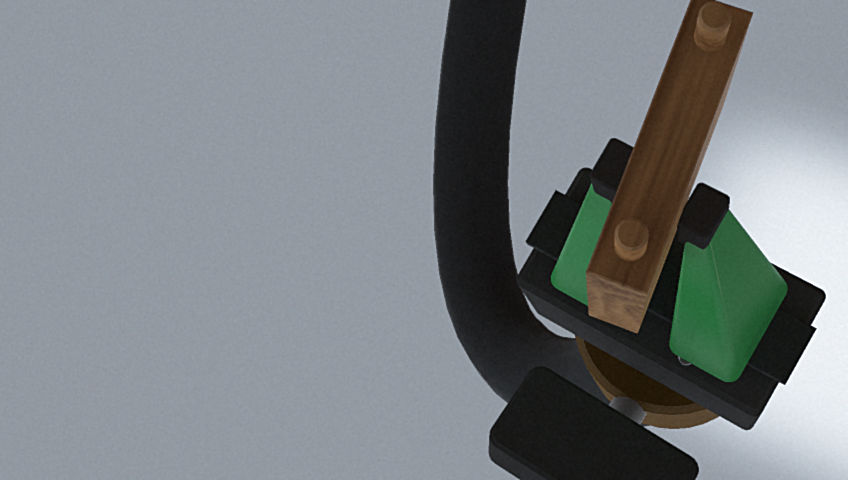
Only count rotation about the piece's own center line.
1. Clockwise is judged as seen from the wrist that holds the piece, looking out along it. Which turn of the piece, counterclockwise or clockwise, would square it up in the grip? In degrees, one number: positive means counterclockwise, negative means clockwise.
9.0
